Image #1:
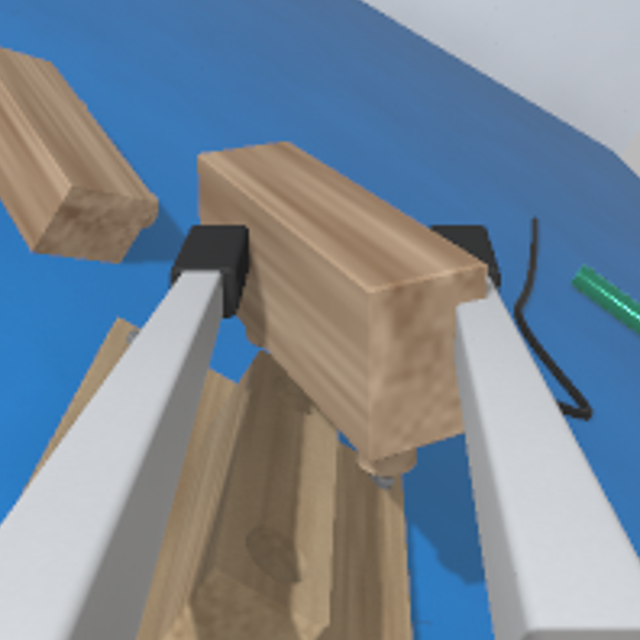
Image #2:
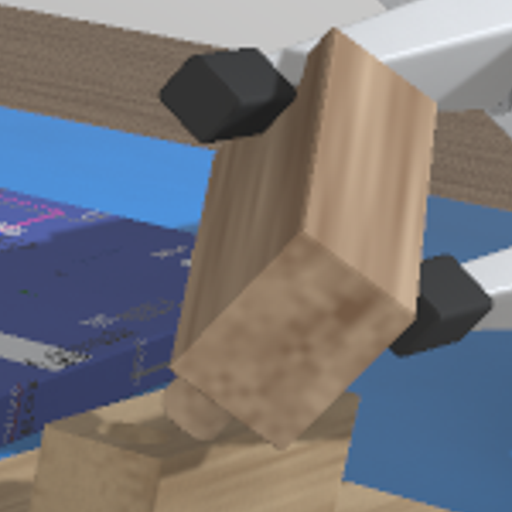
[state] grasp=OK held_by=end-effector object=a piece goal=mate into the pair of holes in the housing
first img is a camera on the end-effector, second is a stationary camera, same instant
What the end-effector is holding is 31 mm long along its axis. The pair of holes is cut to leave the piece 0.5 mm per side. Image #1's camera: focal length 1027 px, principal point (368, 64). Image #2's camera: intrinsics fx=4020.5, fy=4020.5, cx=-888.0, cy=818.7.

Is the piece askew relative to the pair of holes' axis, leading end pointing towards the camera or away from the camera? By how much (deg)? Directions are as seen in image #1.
Away, 10.3 degrees
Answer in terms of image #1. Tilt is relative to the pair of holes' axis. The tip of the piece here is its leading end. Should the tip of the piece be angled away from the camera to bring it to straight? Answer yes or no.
no
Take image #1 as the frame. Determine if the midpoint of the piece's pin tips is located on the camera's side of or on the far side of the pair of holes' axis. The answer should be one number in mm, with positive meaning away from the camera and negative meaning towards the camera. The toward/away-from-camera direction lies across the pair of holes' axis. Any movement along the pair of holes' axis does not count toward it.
6
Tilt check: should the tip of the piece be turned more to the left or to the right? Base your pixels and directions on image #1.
left
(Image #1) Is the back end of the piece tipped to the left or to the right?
left
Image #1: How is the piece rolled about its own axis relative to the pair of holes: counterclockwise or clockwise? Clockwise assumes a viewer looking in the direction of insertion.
Counterclockwise
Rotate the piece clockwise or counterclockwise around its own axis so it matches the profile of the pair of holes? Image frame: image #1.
Clockwise
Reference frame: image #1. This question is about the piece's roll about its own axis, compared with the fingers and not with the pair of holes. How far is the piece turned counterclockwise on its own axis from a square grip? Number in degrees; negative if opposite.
28.2
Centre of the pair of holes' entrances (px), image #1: (288, 464)
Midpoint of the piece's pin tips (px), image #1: (322, 393)
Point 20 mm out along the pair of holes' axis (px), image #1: (361, 357)
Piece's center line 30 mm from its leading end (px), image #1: (320, 204)
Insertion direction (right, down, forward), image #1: [-0.53, 0.83, 0.17]
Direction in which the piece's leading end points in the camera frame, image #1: [0.00, 0.98, 0.21]
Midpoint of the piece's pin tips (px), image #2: (200, 344)
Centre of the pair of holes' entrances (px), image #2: (207, 409)
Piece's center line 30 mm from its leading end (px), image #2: (369, 168)
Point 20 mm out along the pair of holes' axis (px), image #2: (240, 252)
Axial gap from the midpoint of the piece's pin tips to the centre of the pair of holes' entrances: 9 mm
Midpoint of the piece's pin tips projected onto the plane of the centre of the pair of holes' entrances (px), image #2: (184, 417)
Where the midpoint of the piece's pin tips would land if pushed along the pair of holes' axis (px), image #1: (290, 440)
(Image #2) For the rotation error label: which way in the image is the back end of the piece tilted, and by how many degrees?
Right, 29.6°
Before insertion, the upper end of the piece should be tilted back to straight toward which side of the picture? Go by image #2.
Left
